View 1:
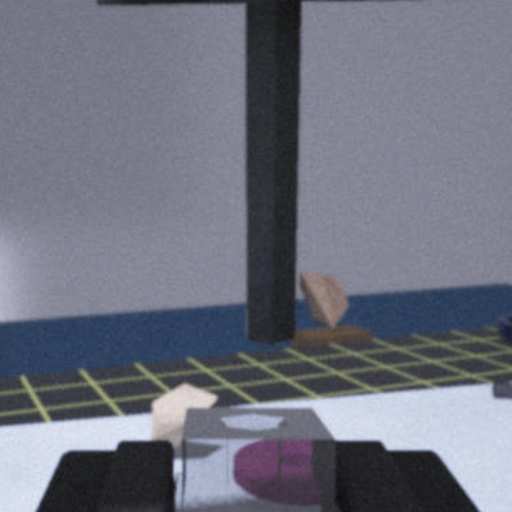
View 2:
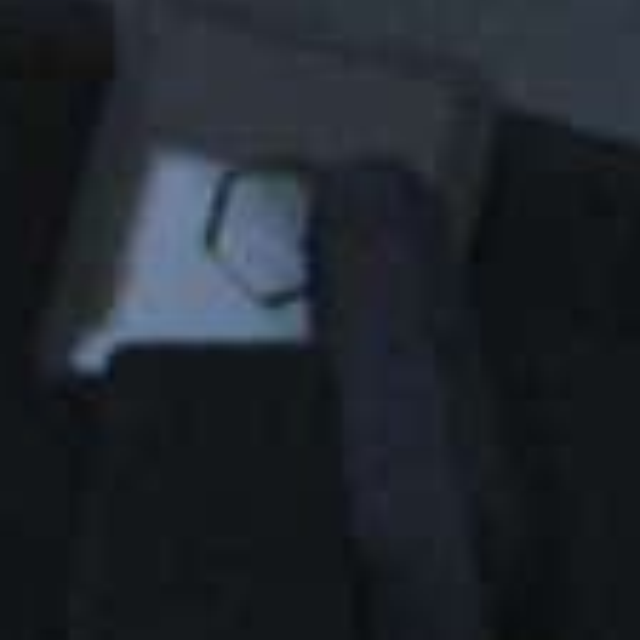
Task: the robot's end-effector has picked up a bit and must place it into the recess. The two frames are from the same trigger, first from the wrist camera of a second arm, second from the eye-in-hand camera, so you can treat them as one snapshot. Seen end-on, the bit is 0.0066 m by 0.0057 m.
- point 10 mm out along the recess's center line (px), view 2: (315, 244)
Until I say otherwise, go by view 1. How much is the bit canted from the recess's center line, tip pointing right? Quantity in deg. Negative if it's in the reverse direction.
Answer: 0
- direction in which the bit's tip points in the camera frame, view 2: [-0.02, -0.14, 0.99]
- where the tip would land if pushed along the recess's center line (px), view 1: (269, 418)
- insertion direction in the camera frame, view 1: [0.00, 1.00, 0.05]
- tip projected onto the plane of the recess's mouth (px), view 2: (342, 207)
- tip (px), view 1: (270, 337)
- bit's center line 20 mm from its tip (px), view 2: (397, 376)
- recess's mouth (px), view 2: (289, 234)
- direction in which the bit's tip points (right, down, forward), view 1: [0.02, 0.95, 0.32]
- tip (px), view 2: (372, 216)
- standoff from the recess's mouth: 10 mm
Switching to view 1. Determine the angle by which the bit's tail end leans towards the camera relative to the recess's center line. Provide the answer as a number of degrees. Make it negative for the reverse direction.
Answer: 16
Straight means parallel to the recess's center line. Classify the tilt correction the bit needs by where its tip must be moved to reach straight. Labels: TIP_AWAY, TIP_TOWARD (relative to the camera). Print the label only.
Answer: TIP_TOWARD
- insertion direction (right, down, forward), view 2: [-0.12, 0.12, 0.99]
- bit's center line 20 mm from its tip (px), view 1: (271, 173)
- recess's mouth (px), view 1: (253, 421)
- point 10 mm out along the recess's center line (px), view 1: (253, 339)
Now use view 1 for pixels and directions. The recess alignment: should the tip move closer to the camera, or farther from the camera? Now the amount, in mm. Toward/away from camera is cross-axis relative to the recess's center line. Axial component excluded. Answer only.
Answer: 2 mm closer
